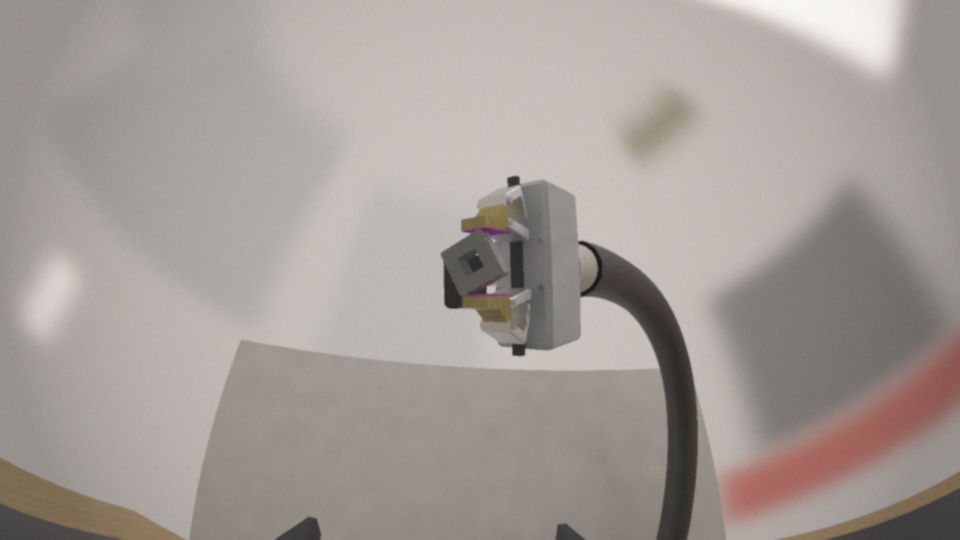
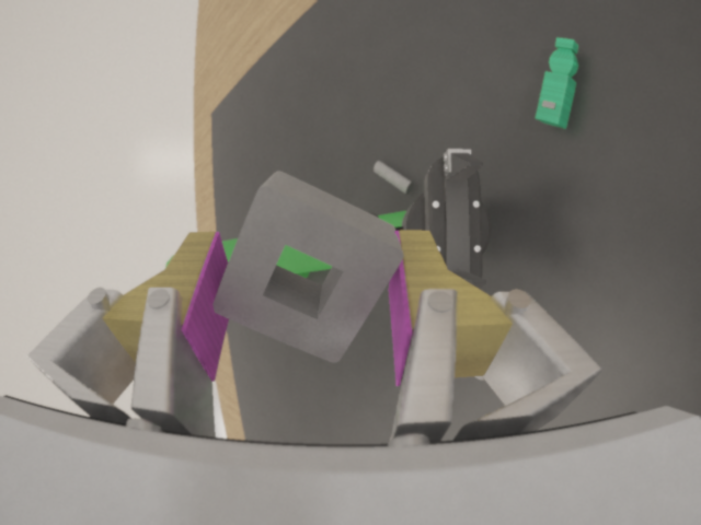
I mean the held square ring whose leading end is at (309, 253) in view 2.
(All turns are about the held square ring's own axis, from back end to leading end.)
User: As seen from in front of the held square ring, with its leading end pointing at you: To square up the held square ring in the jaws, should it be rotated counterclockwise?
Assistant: no

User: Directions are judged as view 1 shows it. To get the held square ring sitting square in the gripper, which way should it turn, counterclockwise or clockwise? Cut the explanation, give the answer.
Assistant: clockwise

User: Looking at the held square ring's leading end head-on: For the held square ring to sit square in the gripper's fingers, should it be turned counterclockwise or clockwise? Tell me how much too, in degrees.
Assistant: clockwise, 27°
